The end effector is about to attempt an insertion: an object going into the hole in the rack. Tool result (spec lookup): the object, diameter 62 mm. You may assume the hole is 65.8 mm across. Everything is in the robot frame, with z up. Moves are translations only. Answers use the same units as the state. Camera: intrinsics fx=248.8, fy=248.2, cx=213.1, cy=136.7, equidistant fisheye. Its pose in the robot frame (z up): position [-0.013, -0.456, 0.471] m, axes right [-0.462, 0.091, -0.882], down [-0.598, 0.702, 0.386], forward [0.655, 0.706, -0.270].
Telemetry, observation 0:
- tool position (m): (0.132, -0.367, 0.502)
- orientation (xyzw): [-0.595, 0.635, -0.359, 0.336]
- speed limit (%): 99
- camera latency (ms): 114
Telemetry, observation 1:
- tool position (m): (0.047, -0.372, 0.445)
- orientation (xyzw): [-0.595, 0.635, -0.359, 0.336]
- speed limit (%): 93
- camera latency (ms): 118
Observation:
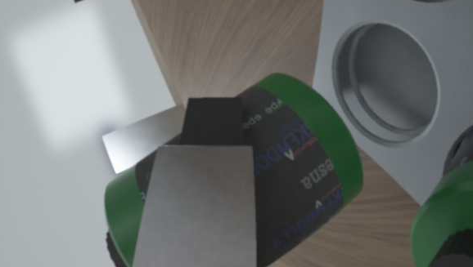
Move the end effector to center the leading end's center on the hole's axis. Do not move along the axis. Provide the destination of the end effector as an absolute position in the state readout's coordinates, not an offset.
(0.048, -0.380, 0.445)
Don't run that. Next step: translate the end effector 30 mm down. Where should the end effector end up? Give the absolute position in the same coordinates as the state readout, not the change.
(0.047, -0.372, 0.415)
